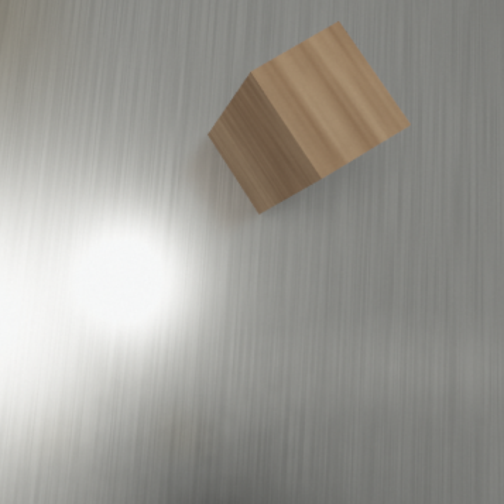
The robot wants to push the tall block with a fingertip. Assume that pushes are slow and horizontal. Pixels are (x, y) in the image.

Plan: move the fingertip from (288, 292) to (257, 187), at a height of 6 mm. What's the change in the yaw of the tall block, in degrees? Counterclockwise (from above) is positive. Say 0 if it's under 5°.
-12
